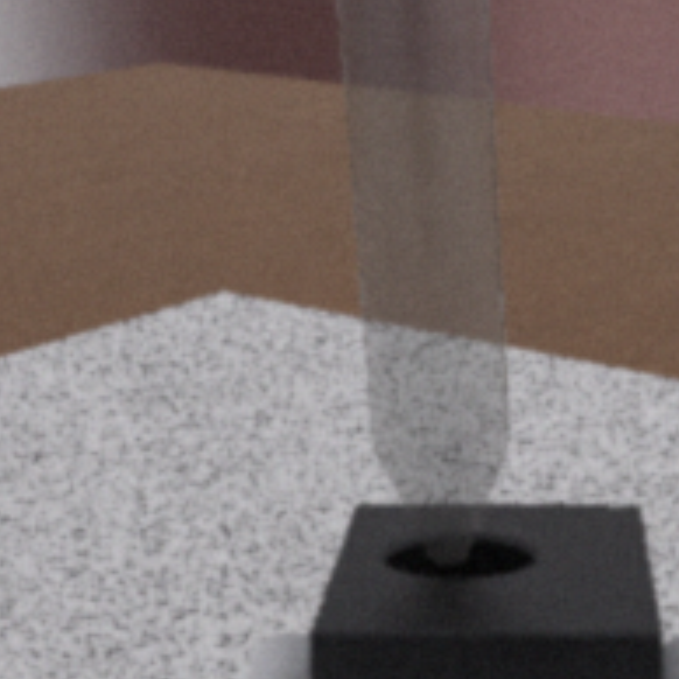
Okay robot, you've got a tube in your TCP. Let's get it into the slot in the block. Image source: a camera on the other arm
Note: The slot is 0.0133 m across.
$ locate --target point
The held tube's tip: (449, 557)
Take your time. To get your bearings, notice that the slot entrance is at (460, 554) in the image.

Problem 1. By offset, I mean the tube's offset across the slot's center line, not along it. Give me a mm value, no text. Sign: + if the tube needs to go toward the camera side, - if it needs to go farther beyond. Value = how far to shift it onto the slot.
-2

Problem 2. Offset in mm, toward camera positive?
2 mm

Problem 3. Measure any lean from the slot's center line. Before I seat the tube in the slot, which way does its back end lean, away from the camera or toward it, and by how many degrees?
Toward the camera, by 4 degrees.

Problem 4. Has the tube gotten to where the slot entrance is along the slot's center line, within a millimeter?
yes

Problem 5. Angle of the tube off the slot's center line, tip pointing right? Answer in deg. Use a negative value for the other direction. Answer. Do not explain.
3

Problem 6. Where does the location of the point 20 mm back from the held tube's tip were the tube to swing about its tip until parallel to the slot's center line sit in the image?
(445, 330)

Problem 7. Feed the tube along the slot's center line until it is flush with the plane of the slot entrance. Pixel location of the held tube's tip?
(449, 560)

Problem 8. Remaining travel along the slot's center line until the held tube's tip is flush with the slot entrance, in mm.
0 mm

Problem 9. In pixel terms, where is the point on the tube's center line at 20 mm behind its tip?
(434, 333)

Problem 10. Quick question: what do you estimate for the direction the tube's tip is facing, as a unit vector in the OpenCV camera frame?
[0.04, 0.92, 0.39]
